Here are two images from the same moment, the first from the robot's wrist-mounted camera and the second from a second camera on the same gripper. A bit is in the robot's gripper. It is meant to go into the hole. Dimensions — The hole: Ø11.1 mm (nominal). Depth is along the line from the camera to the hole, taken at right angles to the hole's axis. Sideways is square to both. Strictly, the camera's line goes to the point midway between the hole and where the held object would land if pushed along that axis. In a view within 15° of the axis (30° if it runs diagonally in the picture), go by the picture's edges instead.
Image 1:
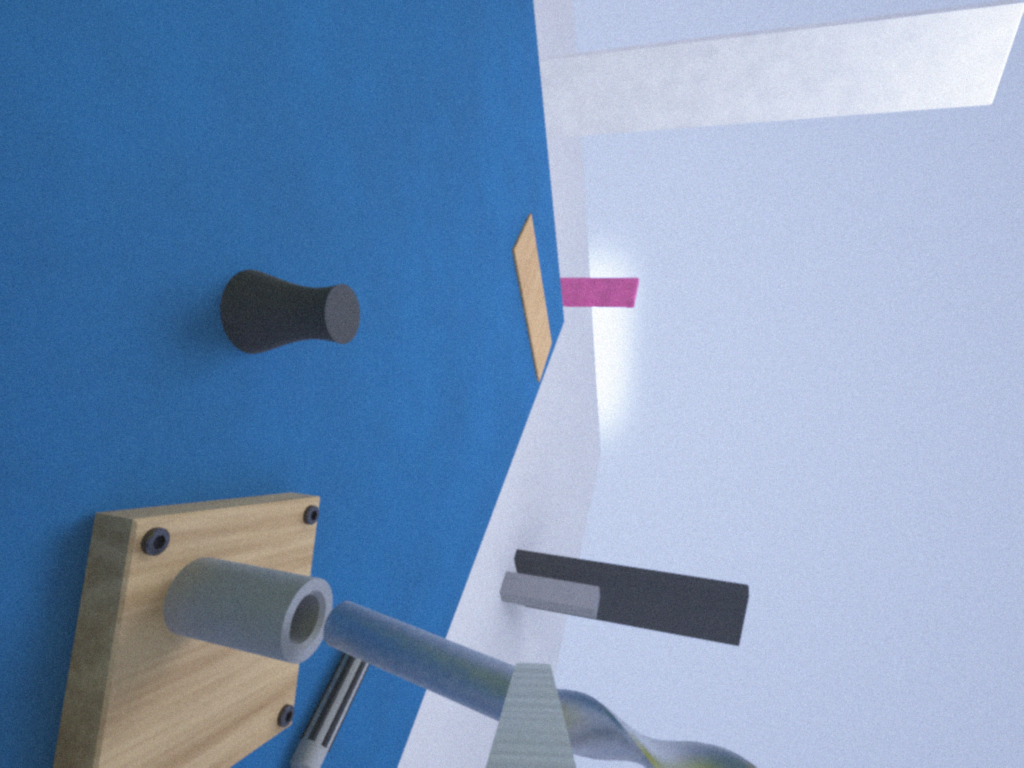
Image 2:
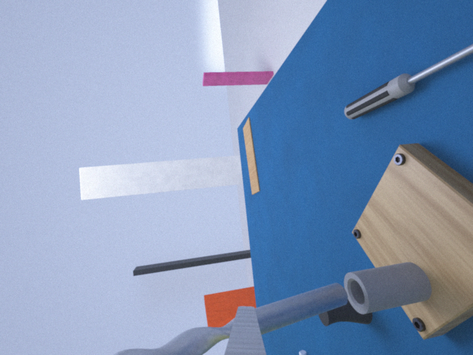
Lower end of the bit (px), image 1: (336, 621)
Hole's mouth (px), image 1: (308, 619)
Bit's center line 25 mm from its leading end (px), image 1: (423, 658)
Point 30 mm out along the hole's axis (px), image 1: (422, 645)
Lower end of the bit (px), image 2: (341, 293)
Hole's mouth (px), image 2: (355, 292)
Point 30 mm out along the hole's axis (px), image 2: (298, 303)
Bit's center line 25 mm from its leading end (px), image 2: (298, 307)
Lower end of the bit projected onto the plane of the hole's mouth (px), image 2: (353, 290)
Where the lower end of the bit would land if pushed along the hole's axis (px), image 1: (311, 616)
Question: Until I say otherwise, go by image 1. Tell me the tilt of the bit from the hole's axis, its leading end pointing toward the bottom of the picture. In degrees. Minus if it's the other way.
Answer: -8
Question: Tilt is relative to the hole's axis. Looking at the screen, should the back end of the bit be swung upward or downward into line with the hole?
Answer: upward
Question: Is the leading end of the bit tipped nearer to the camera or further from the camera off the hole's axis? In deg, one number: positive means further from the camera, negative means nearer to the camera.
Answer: +6
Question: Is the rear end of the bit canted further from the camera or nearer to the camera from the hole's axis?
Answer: Nearer
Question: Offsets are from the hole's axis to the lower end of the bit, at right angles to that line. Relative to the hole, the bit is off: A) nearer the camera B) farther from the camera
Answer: B
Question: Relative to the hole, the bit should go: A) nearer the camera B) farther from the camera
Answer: A
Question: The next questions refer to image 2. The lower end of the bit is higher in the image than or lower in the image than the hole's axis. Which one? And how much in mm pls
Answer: 0.9 mm higher
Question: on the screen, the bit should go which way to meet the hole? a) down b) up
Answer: a
